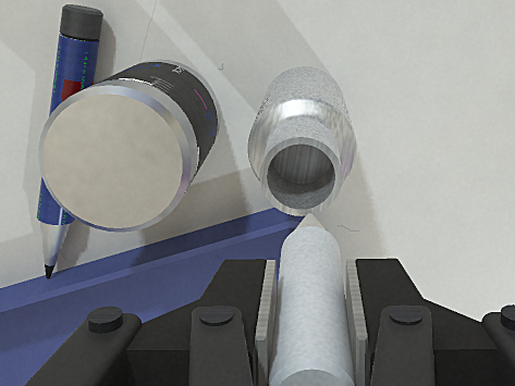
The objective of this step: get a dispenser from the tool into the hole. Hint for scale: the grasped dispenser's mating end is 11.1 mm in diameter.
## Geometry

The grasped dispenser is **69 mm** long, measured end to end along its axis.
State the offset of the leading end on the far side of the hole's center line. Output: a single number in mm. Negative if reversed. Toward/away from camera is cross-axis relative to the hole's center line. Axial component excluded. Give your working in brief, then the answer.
Leading end at [310, 217], hole at [301, 177]
Gap along the axis ≈ 0.2 mm
Pushed straight in, it lands at [310, 217]
Its miss has a component of 40.1 px to the far side
Scale that way ≈ 3.98 px/mm
Offset = 40.1 / 3.98 = 10.1 mm
Answer: 10.1
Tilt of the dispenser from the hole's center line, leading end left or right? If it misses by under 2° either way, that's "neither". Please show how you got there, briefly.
Leading end at [310, 217]
50 mm back along its center line: [311, 328]
If it were straight, that would be at [310, 329]
The difference has a component of 0.8 px right
At about 6.15 px/mm, that's 0.8 / 6.15 = 0.1 mm
Its tail end leans asin(0.1 / 50) = 0° that way
Answer: neither
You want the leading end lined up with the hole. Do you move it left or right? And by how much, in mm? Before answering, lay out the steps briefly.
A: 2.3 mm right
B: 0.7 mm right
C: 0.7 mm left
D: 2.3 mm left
Leading end at [310, 217], hole at [301, 177]
Gap along the axis ≈ 0.2 mm
Pushed straight in, it lands at [310, 217]
Its miss has a component of 9.7 px right
Scale that way ≈ 4.2 px/mm
Offset = 9.7 / 4.2 = 2.3 mm
Answer: D
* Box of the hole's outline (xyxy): [266, 144, 335, 209]
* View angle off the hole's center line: 17°
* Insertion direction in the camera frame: [0.01, -0.23, 0.97]
